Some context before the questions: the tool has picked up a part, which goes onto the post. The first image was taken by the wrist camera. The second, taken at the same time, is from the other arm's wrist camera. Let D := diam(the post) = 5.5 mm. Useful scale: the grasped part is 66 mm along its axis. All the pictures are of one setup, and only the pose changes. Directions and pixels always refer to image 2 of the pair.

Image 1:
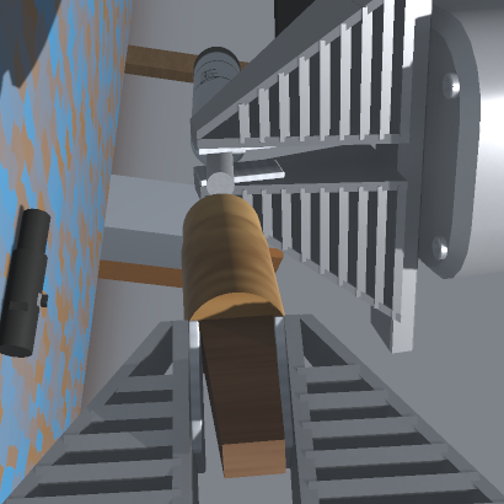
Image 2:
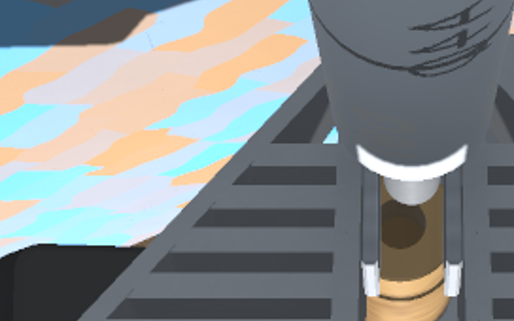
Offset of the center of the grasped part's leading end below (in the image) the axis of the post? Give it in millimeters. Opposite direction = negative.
0.0
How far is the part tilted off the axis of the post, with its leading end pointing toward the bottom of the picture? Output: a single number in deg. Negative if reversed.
-2.6
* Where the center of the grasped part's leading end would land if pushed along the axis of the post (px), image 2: [397, 177]
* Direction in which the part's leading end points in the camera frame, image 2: [0.00, -0.30, -0.95]

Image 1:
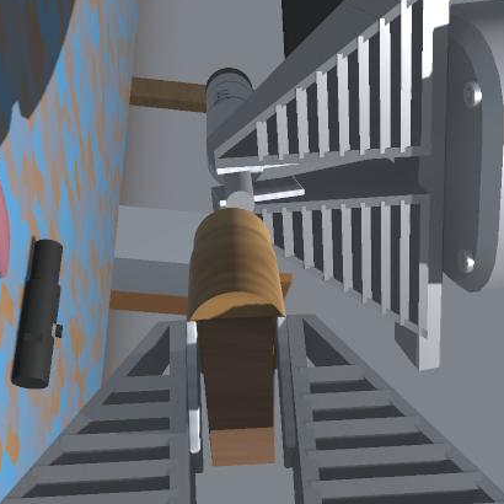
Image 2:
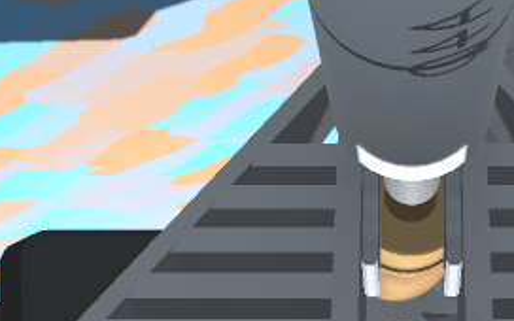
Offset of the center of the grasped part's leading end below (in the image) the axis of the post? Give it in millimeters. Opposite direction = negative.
-2.1
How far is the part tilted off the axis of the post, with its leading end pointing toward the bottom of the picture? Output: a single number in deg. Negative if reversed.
0.4
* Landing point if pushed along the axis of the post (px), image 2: [410, 155]
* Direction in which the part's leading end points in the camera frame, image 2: [0.04, -0.25, -0.97]

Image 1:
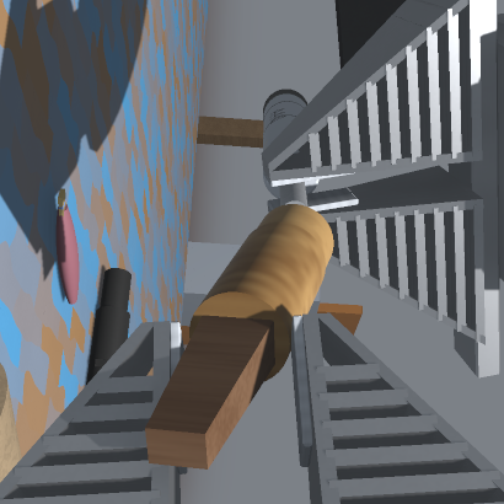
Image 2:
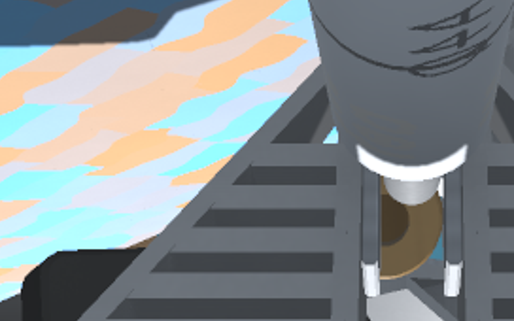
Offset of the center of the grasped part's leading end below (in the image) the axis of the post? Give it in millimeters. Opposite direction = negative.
-0.1
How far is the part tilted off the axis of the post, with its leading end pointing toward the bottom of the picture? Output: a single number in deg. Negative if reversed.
13.3
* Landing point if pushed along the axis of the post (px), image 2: [378, 175]
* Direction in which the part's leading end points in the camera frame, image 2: [0.01, -0.03, -1.00]
